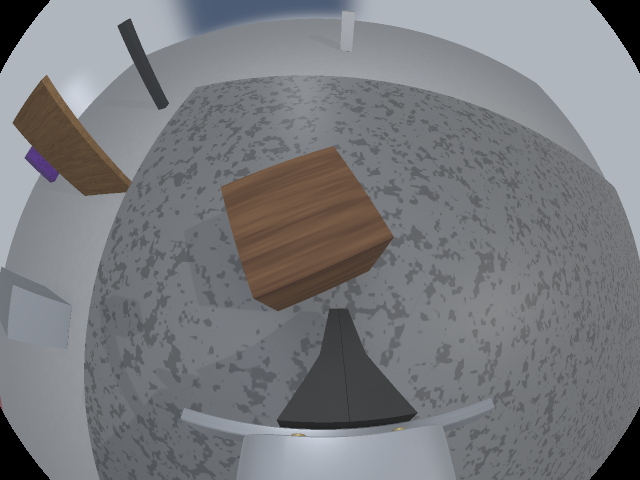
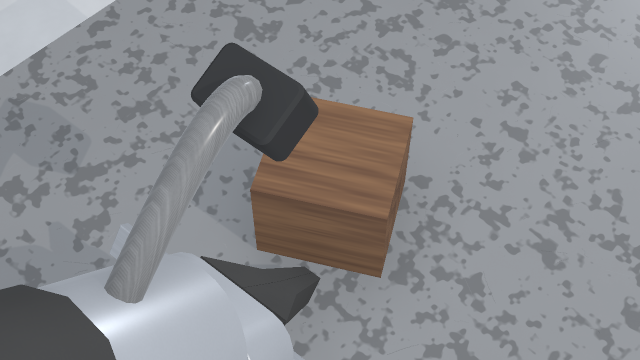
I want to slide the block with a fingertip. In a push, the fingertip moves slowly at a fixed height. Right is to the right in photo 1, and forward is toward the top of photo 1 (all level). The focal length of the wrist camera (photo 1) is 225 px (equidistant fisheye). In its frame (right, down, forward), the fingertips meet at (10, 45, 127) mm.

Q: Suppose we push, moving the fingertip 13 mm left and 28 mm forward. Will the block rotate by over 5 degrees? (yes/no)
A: no
